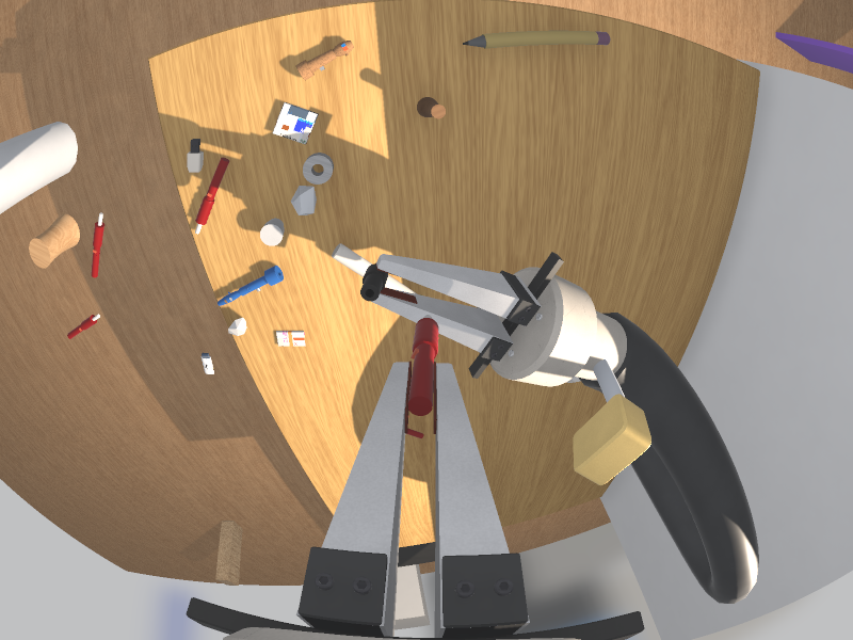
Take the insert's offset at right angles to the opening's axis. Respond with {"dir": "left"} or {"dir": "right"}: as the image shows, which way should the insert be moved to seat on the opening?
{"dir": "left"}
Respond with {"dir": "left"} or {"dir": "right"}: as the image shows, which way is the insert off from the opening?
{"dir": "right"}
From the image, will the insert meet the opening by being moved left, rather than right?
Yes
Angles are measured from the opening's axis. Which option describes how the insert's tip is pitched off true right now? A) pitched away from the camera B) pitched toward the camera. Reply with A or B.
A
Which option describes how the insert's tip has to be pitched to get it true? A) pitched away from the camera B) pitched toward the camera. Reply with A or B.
B
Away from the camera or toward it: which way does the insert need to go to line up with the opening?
toward
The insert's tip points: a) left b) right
b
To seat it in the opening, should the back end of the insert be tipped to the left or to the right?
right
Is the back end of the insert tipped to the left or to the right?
left
